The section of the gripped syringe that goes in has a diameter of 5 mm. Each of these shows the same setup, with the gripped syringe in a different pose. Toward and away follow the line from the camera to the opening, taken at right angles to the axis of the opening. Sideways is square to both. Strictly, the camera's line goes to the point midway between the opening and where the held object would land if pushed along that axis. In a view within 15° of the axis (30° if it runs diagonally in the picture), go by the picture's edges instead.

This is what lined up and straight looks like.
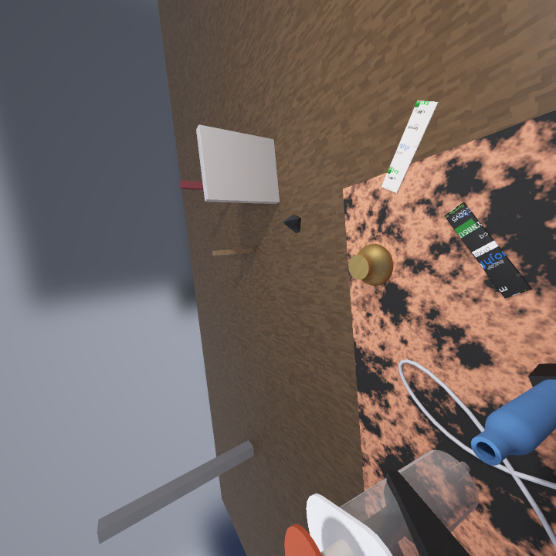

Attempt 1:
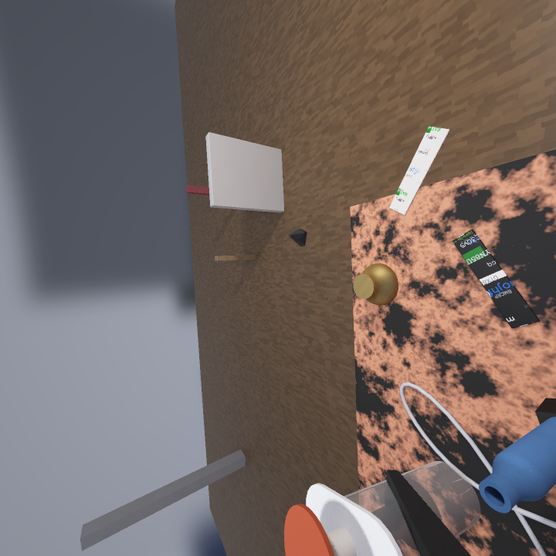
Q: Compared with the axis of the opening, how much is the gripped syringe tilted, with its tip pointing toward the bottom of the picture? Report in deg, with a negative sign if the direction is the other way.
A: 3.2

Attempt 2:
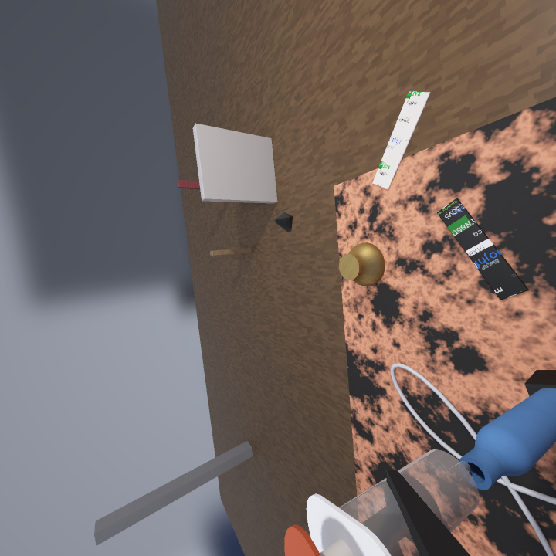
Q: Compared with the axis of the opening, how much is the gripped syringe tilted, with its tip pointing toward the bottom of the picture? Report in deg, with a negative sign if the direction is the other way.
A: 0.0

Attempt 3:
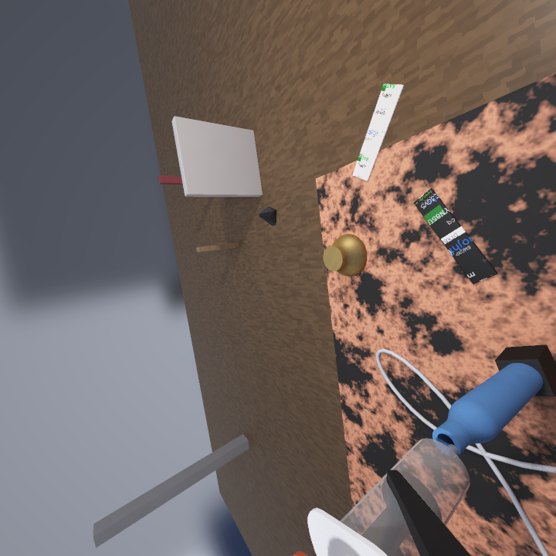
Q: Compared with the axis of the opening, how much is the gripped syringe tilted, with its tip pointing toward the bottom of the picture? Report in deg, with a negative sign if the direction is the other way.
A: -4.4

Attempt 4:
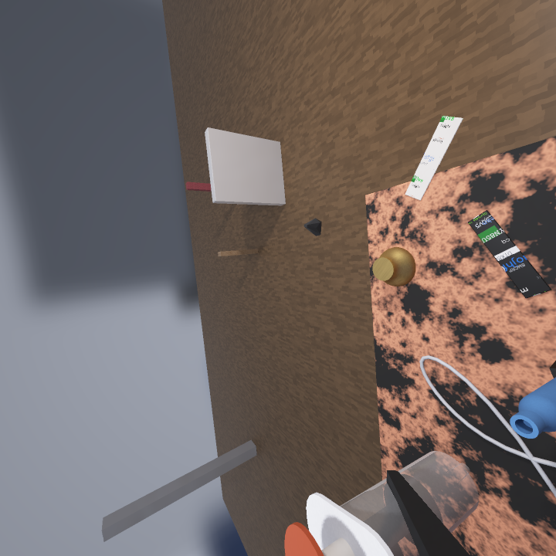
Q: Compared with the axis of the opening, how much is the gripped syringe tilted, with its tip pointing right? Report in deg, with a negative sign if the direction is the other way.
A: 0.0

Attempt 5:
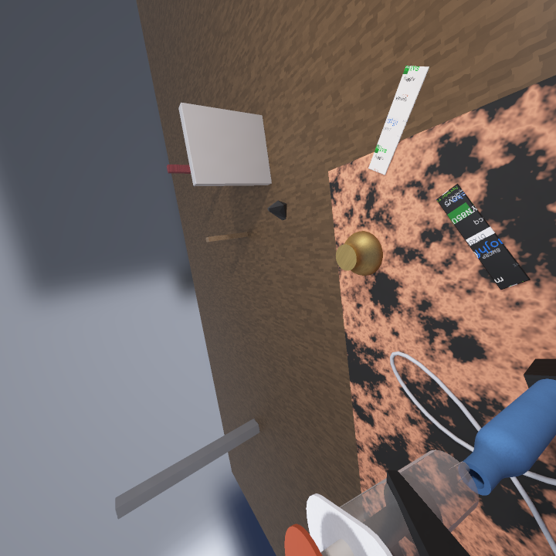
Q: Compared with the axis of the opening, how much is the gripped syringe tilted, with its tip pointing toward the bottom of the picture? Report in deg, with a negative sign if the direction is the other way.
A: 2.3

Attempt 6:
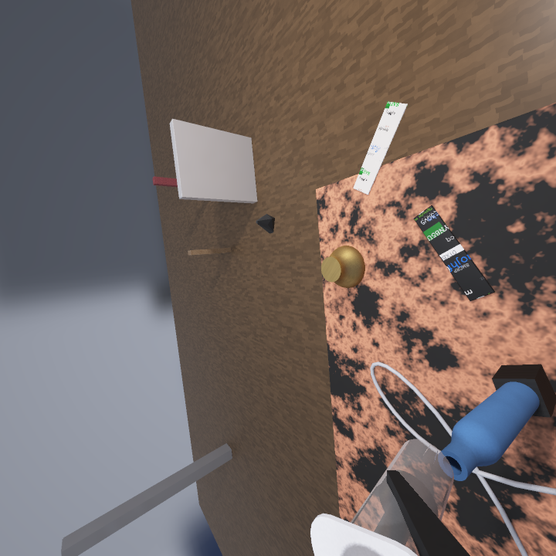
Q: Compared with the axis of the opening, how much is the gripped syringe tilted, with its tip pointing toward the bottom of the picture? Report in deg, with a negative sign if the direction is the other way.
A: -9.6

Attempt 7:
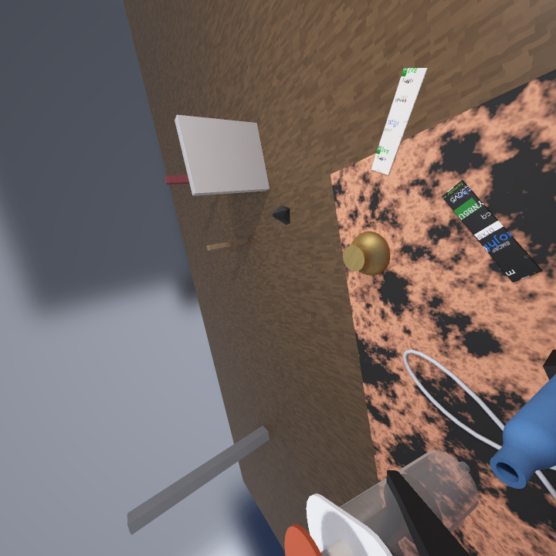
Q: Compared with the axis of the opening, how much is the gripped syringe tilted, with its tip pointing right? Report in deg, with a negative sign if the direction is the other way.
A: 3.0
